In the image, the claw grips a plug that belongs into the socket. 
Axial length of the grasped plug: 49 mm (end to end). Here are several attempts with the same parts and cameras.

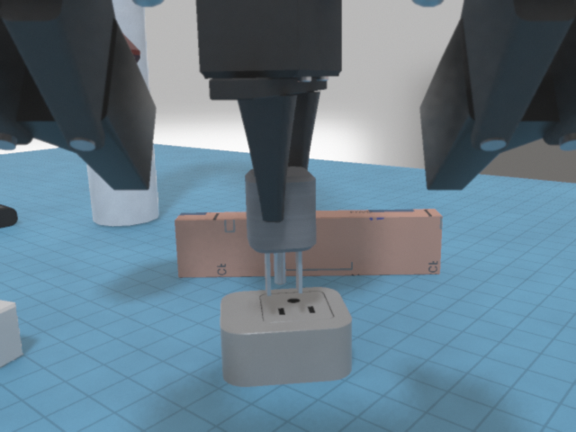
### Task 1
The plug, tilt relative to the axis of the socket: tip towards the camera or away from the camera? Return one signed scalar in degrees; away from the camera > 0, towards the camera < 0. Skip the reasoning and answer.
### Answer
0.0

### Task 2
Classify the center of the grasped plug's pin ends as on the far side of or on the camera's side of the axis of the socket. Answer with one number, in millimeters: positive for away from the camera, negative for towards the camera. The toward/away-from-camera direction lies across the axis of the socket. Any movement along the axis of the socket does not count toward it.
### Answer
-7

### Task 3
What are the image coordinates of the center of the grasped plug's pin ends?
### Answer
(282, 288)

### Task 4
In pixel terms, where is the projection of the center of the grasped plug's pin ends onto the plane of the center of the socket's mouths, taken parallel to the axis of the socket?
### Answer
(282, 313)

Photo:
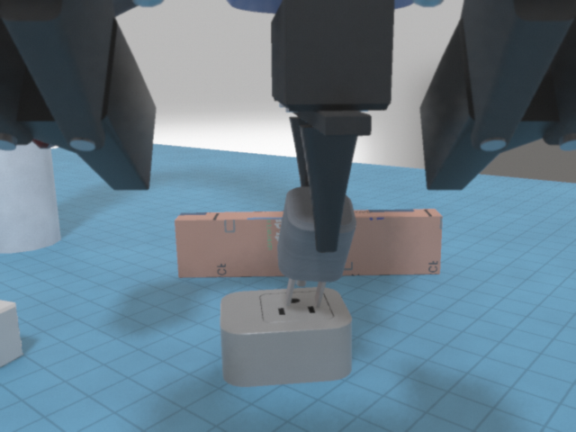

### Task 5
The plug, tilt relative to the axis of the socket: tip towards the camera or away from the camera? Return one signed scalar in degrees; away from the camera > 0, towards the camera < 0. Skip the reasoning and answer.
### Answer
24.6

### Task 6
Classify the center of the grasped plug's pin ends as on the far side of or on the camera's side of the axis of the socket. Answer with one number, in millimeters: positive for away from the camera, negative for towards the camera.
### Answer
3

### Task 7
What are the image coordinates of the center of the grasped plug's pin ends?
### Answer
(301, 293)

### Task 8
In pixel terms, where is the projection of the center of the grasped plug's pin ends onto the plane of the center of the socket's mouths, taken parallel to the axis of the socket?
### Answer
(301, 302)

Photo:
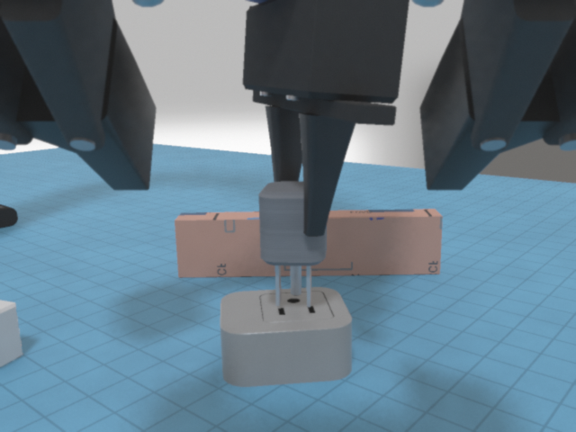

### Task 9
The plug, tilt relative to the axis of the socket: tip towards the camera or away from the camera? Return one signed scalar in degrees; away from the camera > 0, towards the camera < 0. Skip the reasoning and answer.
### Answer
0.1

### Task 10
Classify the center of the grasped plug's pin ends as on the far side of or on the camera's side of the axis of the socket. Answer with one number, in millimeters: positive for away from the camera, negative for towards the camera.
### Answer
-3

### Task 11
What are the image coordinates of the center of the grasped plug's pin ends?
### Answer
(295, 299)

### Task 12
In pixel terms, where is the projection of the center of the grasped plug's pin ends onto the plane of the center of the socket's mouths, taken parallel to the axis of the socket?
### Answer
(295, 308)

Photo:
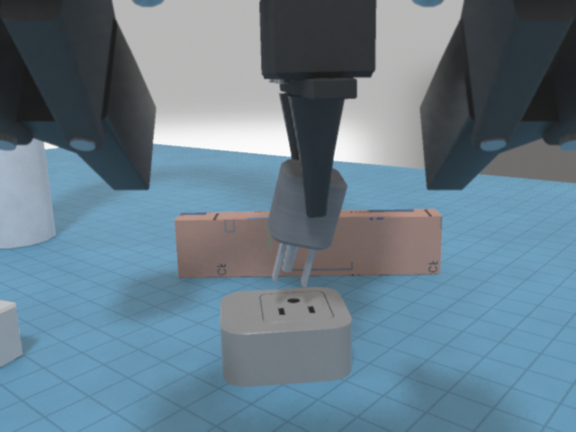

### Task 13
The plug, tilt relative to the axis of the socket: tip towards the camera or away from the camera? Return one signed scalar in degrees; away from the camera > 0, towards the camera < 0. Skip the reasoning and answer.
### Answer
5.1

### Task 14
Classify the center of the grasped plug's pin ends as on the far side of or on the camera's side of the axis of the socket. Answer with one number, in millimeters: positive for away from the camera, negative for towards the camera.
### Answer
4

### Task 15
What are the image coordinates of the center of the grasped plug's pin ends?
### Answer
(287, 276)

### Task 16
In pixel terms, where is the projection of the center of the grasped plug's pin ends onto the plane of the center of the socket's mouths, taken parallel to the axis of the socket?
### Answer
(288, 302)
